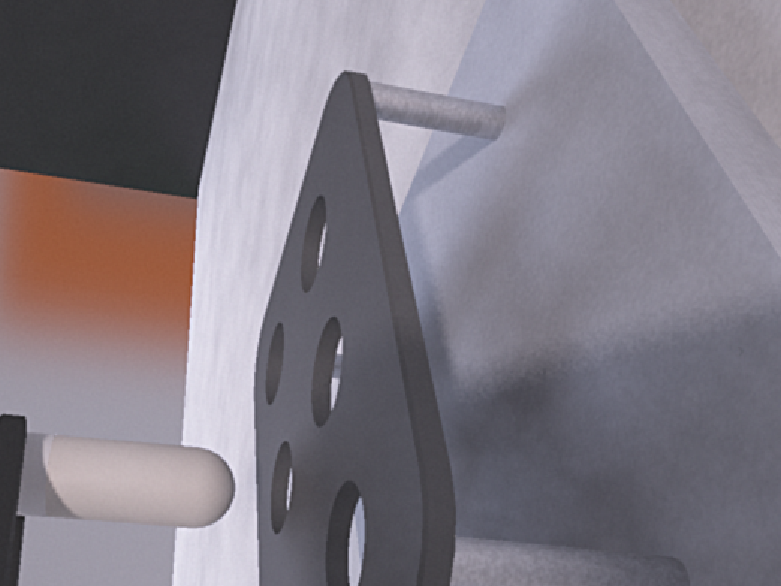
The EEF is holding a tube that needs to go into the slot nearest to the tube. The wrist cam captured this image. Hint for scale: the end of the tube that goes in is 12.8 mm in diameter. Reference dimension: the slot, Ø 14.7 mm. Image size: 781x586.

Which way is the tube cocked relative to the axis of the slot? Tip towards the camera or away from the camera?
towards
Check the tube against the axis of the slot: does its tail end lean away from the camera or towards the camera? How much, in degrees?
away, 4 degrees
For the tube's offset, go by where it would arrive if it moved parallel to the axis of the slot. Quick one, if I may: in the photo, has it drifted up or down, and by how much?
Down, 1.3 mm
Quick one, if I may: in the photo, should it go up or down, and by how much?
Up, 1.3 mm
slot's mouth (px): [280, 487]
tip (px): [234, 491]
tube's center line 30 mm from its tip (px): [41, 474]
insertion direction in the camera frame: [0.98, 0.11, 0.16]
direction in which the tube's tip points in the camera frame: [0.99, 0.09, 0.10]
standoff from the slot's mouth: 6.7 mm
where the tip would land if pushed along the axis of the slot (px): [275, 495]
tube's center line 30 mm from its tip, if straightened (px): [40, 471]
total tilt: 4 degrees
